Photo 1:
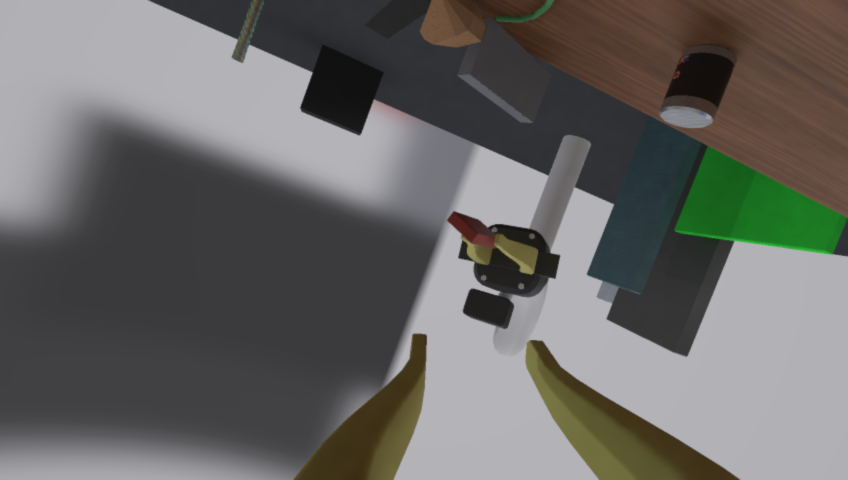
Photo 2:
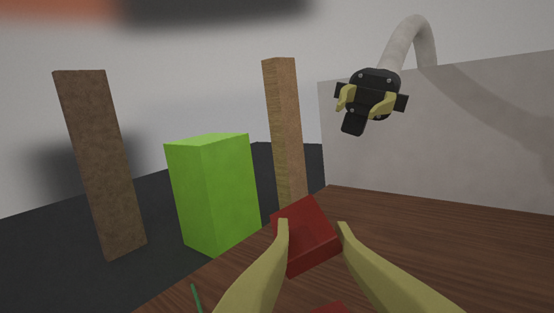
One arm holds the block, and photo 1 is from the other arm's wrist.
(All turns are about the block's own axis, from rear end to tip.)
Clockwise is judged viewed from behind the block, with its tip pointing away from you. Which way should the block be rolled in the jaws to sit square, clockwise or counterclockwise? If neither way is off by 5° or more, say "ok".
clockwise
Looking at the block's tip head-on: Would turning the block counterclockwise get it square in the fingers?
yes
